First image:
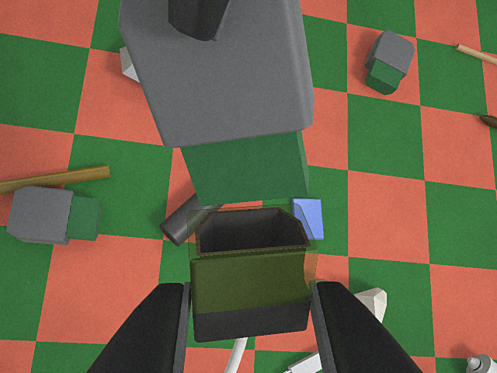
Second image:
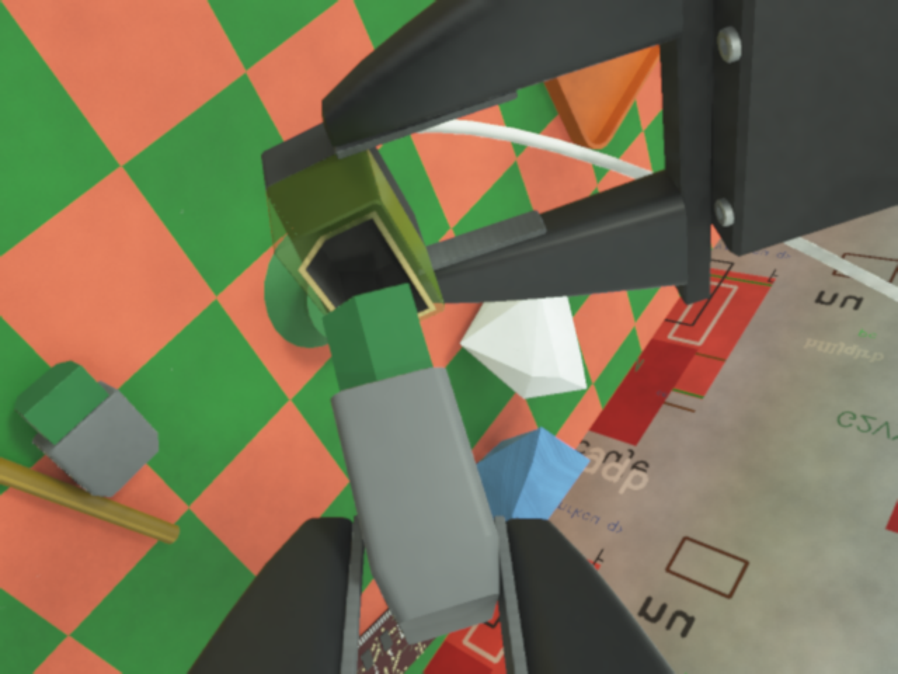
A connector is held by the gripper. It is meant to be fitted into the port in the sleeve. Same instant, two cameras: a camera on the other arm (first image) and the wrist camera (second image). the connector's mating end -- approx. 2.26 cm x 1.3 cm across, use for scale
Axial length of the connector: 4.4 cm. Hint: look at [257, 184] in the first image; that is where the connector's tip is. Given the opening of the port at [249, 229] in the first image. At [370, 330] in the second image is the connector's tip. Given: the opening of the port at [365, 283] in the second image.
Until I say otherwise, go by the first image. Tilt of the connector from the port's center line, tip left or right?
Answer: Right
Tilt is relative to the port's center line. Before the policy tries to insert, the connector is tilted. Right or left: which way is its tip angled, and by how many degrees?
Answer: Right, 14.6 degrees
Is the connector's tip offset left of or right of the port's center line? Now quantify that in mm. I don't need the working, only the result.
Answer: Right, 1 mm
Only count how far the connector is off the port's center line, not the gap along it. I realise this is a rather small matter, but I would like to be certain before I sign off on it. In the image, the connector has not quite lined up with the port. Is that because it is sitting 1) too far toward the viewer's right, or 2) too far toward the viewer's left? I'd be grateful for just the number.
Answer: 1
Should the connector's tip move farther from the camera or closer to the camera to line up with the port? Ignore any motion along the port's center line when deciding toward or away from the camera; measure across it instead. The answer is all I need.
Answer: Closer
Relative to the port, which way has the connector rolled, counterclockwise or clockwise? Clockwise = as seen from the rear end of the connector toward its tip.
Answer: Clockwise
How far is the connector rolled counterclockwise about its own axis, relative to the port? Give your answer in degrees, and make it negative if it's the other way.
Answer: -17.3
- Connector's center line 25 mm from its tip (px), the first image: [228, 73]
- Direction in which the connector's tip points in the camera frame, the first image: [0.22, 0.81, 0.54]
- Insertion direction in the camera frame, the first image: [-0.04, 0.83, 0.55]
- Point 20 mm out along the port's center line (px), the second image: [387, 374]
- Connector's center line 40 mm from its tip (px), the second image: [441, 588]
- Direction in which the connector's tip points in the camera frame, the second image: [-0.28, -0.86, 0.44]
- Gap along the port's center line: 12 mm
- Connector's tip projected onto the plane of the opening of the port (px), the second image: [358, 279]
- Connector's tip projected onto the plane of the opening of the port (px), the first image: [255, 227]
